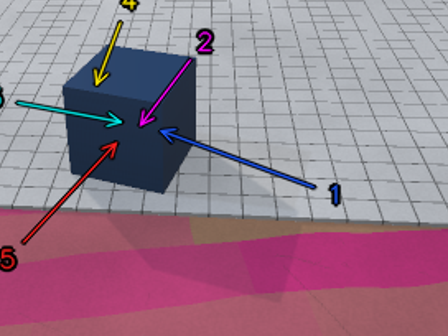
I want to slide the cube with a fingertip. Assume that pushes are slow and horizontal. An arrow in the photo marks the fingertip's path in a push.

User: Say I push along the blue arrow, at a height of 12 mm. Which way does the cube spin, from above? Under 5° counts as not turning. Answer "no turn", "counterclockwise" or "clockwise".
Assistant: no turn
